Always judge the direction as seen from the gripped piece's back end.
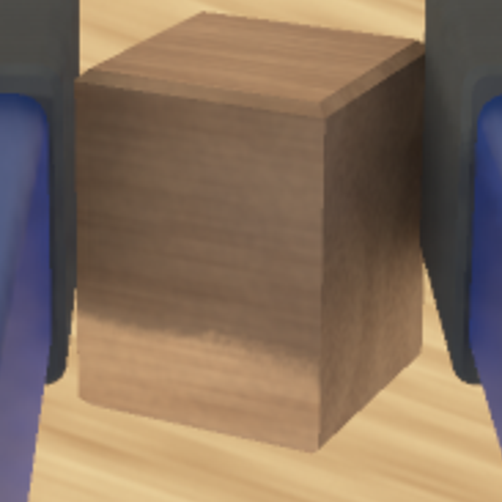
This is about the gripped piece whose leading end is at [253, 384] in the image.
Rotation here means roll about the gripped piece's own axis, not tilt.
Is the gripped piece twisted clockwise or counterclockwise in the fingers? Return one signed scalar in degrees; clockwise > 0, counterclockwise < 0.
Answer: 27

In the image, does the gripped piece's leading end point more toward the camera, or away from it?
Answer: away
